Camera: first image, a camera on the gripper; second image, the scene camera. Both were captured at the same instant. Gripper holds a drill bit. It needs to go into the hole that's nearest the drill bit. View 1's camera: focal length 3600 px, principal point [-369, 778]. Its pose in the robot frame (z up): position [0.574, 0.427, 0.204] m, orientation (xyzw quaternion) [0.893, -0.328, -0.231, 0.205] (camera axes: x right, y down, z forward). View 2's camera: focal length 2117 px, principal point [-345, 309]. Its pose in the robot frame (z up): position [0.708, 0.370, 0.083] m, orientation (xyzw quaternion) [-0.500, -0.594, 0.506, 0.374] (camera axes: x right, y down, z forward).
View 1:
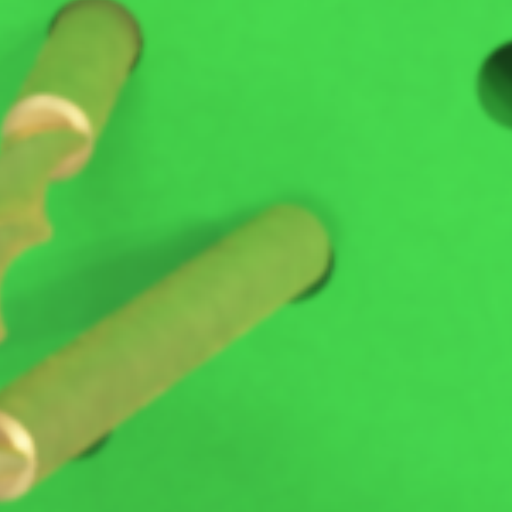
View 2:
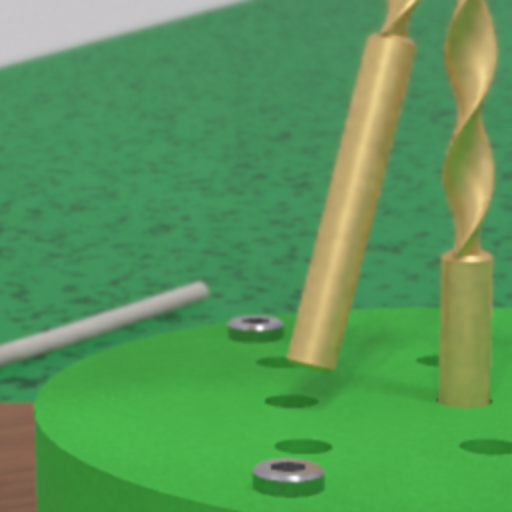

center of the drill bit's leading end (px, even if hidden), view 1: [293, 243]
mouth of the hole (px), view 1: [286, 260]
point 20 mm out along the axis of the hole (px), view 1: [231, 429]
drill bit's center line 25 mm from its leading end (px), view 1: [52, 412]
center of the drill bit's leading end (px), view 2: [309, 368]
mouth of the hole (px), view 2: [291, 401]
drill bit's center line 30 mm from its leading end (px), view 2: [390, 47]
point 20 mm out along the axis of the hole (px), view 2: [291, 189]
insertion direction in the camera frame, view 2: [0.06, 0.98, 0.21]
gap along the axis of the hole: 3.7 mm
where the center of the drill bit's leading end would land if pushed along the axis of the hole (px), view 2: [309, 407]
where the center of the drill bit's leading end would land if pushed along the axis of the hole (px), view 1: [302, 214]
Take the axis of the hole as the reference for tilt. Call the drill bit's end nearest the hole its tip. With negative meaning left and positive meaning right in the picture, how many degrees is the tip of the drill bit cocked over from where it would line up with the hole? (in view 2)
-14°
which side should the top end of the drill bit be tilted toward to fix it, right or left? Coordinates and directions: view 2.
left
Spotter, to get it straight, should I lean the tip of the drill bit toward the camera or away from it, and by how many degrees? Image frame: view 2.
Away from the camera, 13°
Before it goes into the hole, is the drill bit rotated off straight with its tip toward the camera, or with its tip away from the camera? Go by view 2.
It's rotated with its tip toward the camera.
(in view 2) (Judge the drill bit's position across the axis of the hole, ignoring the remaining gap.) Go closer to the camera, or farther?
Farther.
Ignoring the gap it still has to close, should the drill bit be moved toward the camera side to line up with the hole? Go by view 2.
No
